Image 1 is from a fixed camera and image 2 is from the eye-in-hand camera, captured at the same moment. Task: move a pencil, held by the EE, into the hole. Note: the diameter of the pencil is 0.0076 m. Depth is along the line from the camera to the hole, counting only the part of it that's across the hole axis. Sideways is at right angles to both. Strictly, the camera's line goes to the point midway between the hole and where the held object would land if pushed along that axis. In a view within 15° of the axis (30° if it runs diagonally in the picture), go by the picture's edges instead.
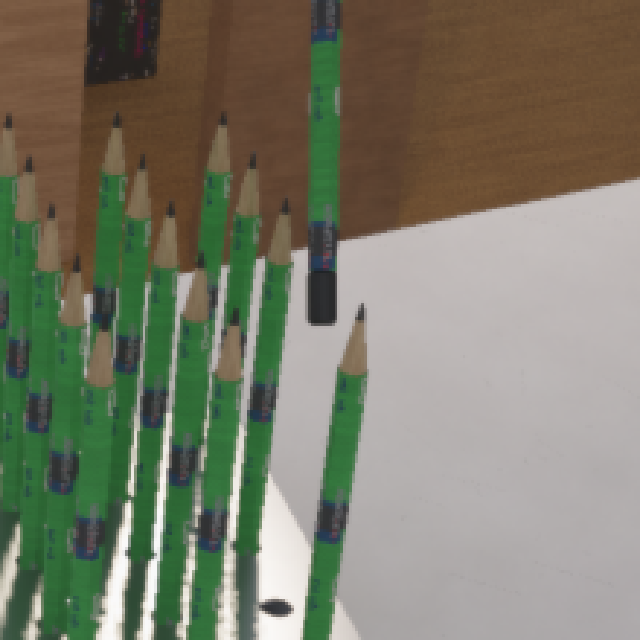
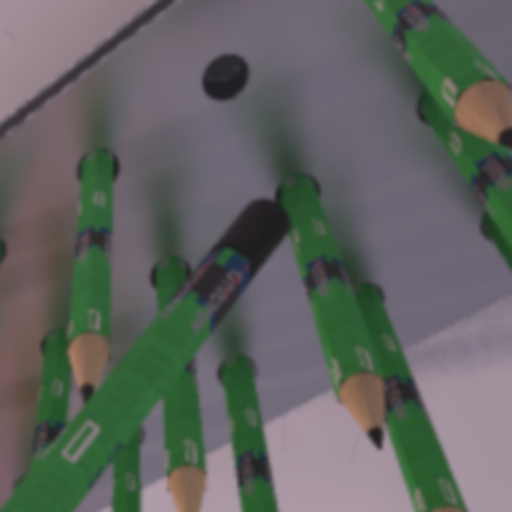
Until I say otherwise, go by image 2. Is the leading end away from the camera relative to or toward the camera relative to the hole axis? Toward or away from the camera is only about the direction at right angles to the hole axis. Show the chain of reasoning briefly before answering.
Image 2: leading end at (268, 217), hole at (225, 77)
Image 1: leading end at (322, 325), hole at (276, 607)
Let g be the gap along the axis, d the offset away from image 2's camera, and s the offset to the right in image 2
s ≈ 1.1 mm
In image 2 it looks 20.9 mm out along the axis: 0.27 g + 0.96 d - 0.01 s = 20.9
In image 1 it looks 71.2 mm out along the axis: 0.83 g - 0.05 d - 0.55 s = 71.2
Solving: g = 86.4 mm, d = -2.5 mm
So: toward
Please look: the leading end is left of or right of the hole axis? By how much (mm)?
right, 1.1 mm
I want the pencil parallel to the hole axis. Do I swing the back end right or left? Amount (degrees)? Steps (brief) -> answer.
Leading end at (268, 217)
50 mm back along its center line: (101, 429)
If it were straight, that would be at (310, 373)
The difference has a component of 221.0 px left
At about 8.51 px/mm, that's 221.0 / 8.51 = 26.0 mm
Its back end leans asin(26.0 / 50) = 31° that way, so its leading end points right
So: right, 31°
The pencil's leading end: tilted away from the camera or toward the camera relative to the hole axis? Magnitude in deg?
toward, 4°
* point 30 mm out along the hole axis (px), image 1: (288, 513)
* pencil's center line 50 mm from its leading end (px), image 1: (324, 125)
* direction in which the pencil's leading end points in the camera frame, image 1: [-0.02, 1.00, -0.03]
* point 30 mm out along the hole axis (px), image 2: (236, 121)
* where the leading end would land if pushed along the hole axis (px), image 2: (228, 65)
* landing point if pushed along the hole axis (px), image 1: (284, 610)
